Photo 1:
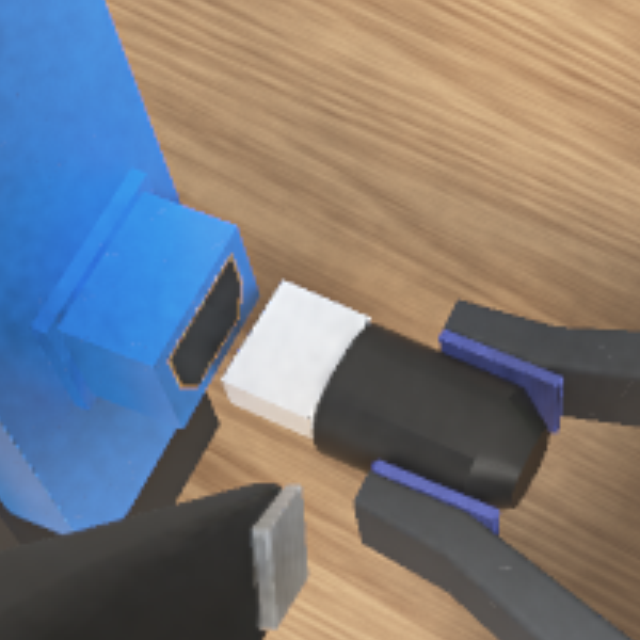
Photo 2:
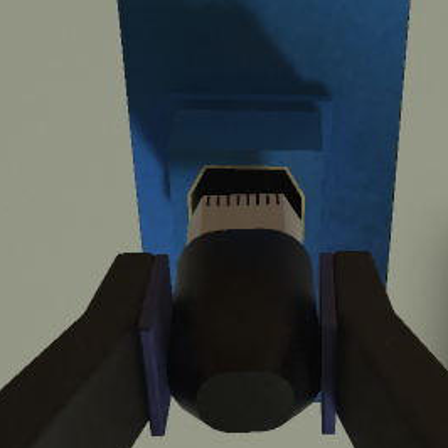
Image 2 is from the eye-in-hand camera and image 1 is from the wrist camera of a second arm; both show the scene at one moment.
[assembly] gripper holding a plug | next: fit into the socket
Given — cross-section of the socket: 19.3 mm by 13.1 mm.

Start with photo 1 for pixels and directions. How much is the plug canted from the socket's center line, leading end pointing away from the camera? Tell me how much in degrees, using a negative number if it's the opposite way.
0
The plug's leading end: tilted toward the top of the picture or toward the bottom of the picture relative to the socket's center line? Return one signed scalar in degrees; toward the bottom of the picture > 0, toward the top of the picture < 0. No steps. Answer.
-3
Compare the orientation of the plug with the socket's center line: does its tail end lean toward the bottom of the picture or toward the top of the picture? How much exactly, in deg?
3 deg down
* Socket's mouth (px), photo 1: [209, 329]
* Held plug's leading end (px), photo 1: [258, 348]
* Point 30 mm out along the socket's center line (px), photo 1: [386, 396]
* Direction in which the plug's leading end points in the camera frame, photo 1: [-0.90, -0.40, 0.16]
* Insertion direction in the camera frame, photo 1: [-0.92, -0.35, 0.16]
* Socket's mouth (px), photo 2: [246, 202]
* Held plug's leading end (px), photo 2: [244, 227]
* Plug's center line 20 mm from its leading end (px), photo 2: [245, 292]
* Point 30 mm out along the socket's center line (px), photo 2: [238, 300]
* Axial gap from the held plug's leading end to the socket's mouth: 9 mm
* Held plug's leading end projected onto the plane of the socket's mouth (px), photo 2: [246, 202]
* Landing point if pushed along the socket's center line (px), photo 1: [209, 330]
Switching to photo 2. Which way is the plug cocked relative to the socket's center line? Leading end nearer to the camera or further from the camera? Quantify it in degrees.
1 deg further
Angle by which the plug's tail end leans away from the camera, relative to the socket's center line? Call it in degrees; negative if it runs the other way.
-1
